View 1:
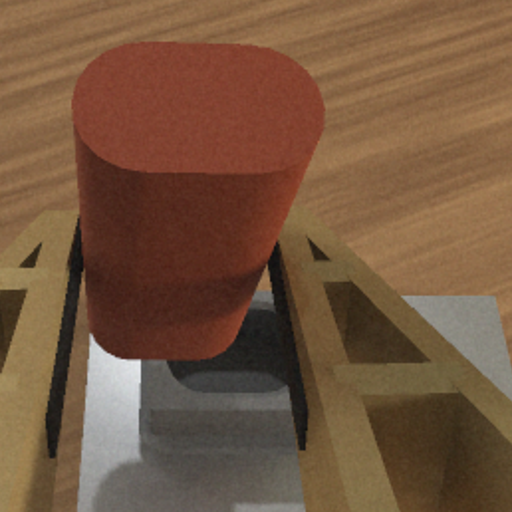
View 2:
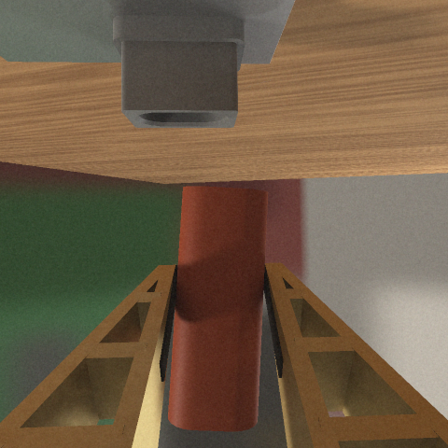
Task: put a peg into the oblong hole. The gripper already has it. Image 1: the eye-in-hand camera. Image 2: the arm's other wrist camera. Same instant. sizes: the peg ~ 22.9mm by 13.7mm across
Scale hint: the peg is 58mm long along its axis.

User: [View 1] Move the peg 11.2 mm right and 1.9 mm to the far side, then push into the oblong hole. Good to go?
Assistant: No. Tilt the peg's tail end 4° left and 2° to the far side, pivoting on its tip. Then make that move, and slide it straight in.
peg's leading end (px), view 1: (165, 312)
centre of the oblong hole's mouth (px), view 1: (234, 347)
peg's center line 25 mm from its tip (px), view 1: (176, 247)
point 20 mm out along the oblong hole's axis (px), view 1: (241, 303)
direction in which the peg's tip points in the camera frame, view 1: [-0.09, 0.57, 0.81]
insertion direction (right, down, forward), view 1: [-0.02, 0.61, 0.79]
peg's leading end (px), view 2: (225, 190)
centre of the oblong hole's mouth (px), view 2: (182, 119)
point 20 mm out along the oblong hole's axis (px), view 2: (183, 193)
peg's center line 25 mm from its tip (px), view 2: (220, 284)
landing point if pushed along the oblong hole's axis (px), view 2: (224, 118)
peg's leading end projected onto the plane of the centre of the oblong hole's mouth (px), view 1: (166, 354)
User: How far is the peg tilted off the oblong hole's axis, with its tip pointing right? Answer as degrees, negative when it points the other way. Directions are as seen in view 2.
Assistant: +4
